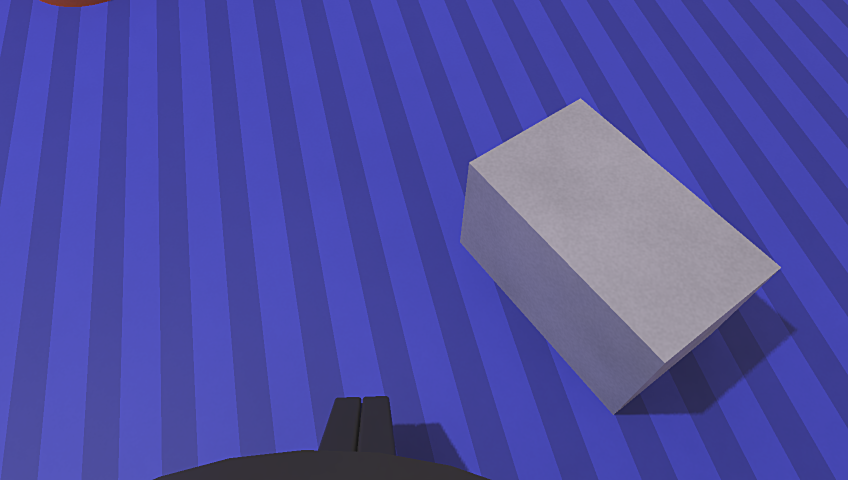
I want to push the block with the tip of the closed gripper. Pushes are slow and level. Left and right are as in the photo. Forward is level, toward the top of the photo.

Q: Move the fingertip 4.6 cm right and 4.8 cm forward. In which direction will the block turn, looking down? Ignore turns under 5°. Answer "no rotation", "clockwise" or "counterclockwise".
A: clockwise
